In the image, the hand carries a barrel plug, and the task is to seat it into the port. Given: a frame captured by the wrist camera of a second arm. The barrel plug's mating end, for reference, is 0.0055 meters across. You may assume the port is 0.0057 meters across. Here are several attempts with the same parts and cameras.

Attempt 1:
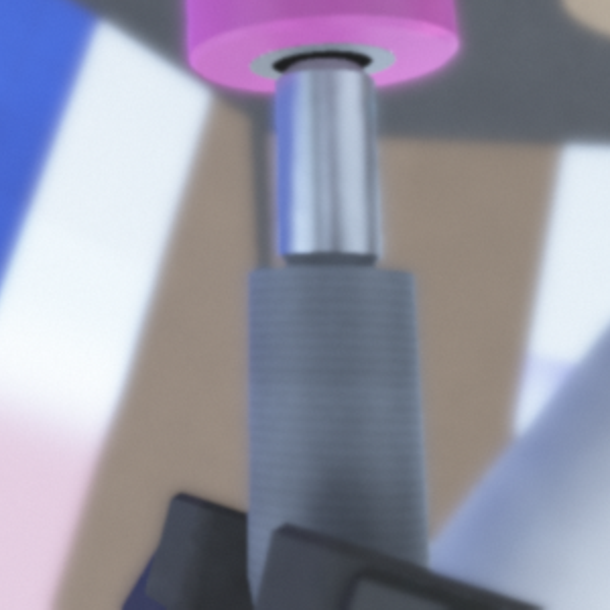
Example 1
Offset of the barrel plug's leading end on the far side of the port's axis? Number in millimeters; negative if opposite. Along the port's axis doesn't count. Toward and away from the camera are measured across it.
-1
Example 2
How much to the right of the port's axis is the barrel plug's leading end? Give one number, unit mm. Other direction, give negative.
0
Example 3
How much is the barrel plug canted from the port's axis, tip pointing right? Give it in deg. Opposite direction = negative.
2
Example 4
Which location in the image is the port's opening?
(321, 63)

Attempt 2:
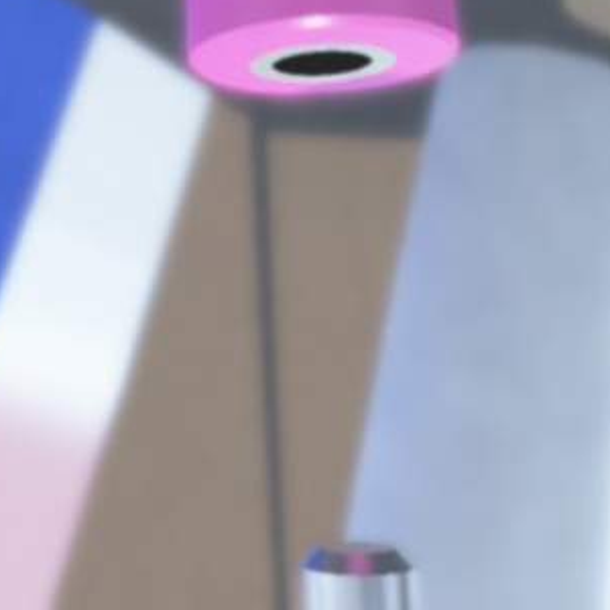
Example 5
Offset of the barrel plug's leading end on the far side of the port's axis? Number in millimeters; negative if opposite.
0
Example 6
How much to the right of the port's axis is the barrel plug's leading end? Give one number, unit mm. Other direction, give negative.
0
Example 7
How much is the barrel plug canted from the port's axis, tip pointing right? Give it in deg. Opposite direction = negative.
0
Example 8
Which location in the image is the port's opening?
(321, 63)

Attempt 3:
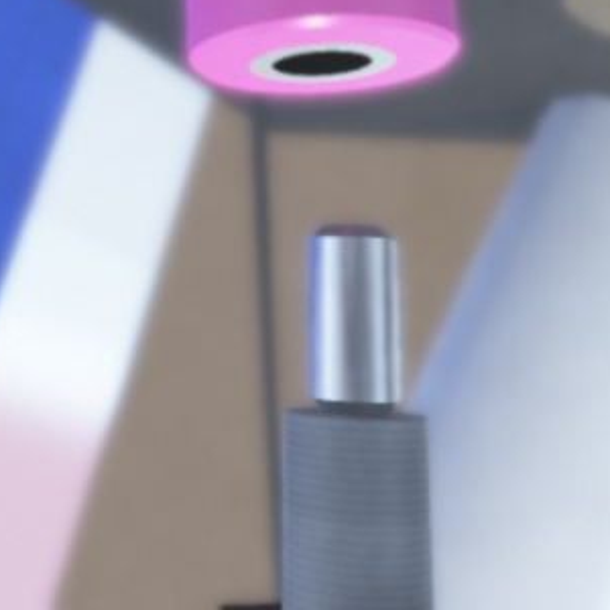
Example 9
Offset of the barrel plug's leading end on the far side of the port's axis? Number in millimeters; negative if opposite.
11
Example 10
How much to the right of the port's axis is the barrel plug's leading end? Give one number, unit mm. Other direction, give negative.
1
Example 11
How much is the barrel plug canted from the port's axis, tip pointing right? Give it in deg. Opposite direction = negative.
3
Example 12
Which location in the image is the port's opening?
(321, 63)

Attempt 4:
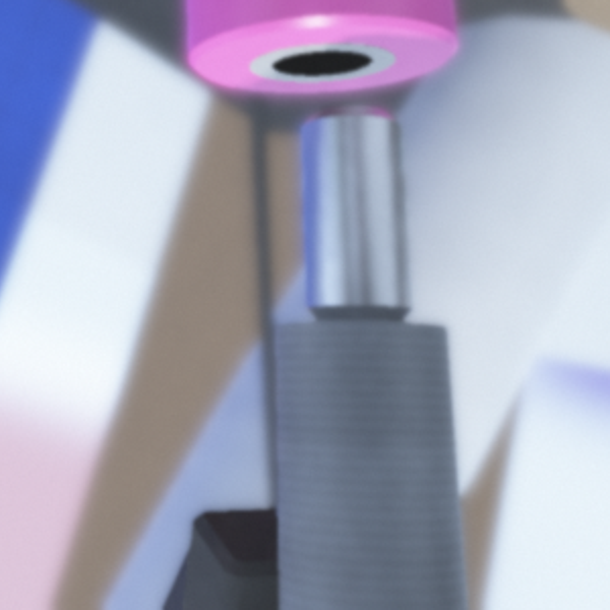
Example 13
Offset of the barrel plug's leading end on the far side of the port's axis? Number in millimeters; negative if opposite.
-1
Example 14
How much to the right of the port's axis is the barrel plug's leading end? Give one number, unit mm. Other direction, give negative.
1
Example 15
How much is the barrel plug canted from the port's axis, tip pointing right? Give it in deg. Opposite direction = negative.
2
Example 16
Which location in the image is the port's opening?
(321, 63)

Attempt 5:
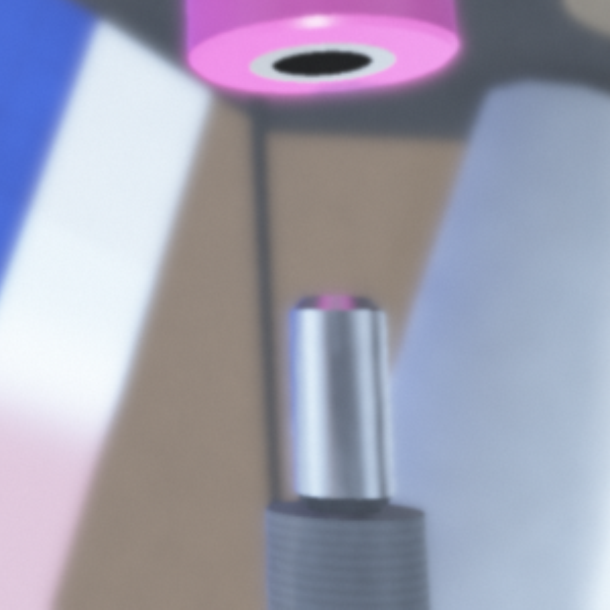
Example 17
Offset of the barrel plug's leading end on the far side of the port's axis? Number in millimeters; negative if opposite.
5
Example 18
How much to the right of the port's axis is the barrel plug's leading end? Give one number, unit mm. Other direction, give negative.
0
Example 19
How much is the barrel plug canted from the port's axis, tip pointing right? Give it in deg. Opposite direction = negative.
2
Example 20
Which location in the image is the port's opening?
(321, 63)

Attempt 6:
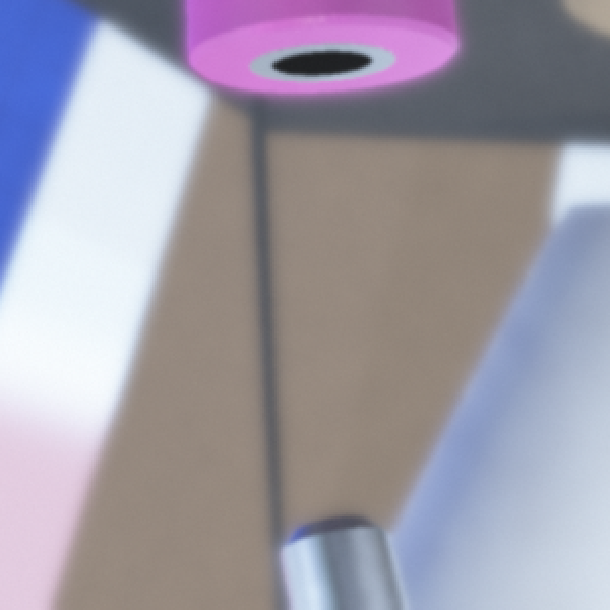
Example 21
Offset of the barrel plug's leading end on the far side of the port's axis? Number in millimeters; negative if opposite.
0
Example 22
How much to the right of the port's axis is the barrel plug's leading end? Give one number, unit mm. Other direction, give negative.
-1
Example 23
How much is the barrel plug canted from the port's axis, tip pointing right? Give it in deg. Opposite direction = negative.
-10
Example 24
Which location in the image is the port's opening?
(321, 63)

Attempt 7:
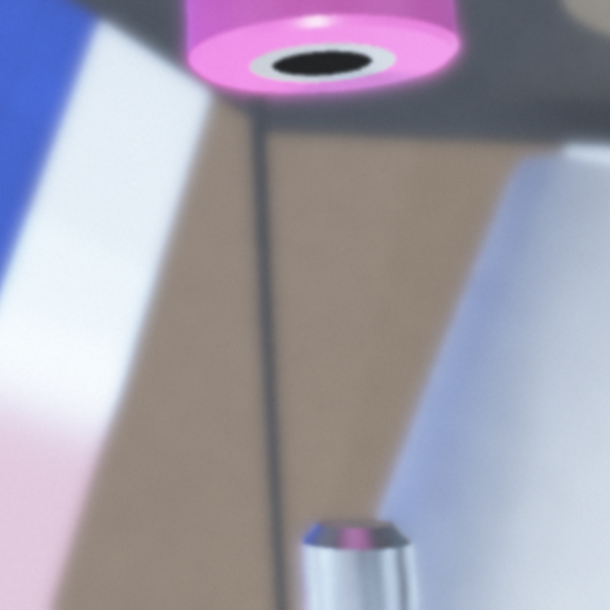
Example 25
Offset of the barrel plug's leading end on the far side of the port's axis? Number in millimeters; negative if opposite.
0
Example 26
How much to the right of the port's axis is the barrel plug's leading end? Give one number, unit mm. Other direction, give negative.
0
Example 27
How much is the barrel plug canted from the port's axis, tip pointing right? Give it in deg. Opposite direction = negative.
0
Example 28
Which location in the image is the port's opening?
(321, 63)

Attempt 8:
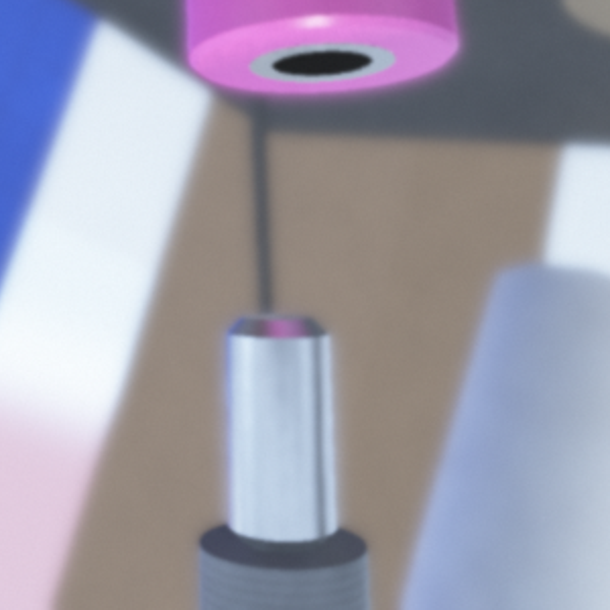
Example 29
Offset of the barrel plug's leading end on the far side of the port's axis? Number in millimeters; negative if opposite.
0
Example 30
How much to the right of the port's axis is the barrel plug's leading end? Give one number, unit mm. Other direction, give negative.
-3
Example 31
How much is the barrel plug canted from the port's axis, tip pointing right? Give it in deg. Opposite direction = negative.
2
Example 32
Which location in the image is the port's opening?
(321, 63)
